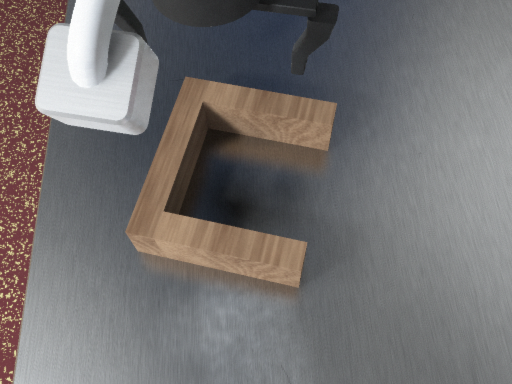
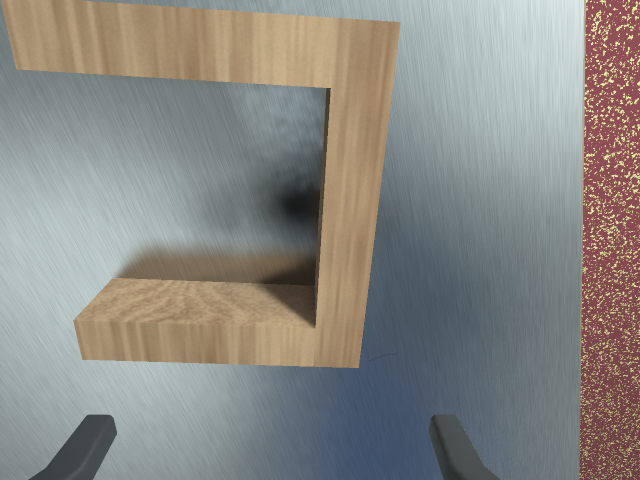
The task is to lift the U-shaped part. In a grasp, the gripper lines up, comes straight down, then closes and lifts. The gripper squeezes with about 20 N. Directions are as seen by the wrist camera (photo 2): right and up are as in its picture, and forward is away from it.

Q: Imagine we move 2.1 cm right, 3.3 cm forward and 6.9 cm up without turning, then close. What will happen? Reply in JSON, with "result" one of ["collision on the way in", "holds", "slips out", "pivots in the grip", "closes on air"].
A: {"result": "holds"}

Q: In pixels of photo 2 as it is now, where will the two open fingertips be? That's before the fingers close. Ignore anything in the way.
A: (210, 213) and (458, 217)

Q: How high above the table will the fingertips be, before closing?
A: 1.8 cm
